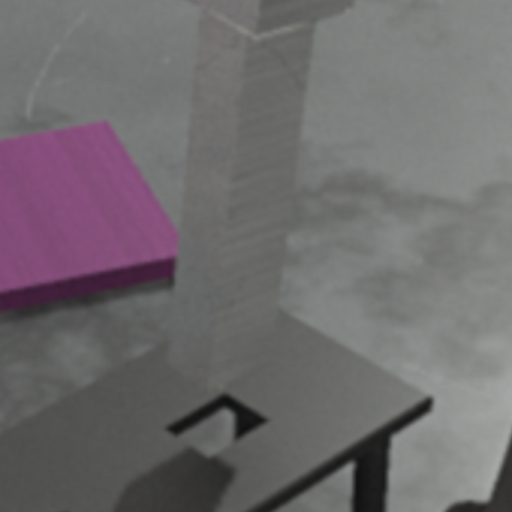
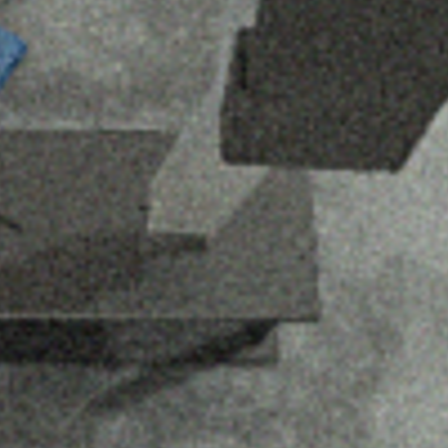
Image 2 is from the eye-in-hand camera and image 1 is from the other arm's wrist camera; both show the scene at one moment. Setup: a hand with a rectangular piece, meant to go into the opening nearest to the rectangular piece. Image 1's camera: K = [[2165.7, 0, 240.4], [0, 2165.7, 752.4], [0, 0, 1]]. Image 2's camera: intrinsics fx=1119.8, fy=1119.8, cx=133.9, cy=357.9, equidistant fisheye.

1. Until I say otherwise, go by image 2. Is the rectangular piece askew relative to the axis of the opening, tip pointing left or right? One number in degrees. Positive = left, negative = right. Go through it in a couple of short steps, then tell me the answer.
Tip at [180, 210]
20 mm back along its center line: [213, 166]
If it were straight, that would be at [197, 162]
The difference has a component of 15.6 px right
At about 6.76 px/mm, that's 15.6 / 6.76 = 2.3 mm
Its top leans asin(2.3 / 20) = 7° that way, so its tip points left
So: 7

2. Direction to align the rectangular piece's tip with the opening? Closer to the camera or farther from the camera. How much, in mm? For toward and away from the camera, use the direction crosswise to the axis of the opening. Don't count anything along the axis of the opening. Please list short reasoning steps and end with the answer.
Image 2: tip at [180, 210], opening at [173, 229]
Image 1: tip at [218, 368], opening at [217, 424]
Let g be the gap along the axis, d the offset away from image 2's camera, and s the offset to the right in image 2
s ≈ 0.1 mm
In image 2 it looks 3.2 mm out along the axis: 0.36 g + 0.93 d = 3.2
In image 1 it looks 7.1 mm out along the axis: 0.79 g + 0.56 d + 0.25 s = 7.1
Solving: g = 9.0 mm, d = 0.0 mm
So: 0.0 mm
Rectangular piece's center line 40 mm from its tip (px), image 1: [251, 75]
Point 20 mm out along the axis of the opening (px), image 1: [216, 296]
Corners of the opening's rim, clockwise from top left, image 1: [163, 428], [225, 392], [270, 420], [208, 457]
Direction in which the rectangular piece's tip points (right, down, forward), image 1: [-0.10, 0.73, 0.67]
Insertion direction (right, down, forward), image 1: [-0.01, 0.69, 0.72]
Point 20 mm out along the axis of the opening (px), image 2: [188, 185]
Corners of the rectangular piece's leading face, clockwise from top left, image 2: [152, 188], [208, 194], [208, 233], [151, 227]
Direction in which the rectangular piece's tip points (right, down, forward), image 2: [-0.20, 0.21, 0.96]
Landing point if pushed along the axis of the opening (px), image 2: [173, 229]
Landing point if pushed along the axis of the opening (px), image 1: [218, 424]

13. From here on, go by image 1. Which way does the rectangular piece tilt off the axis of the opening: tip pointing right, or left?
Left

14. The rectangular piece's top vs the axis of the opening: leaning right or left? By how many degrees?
Right, 6 deg
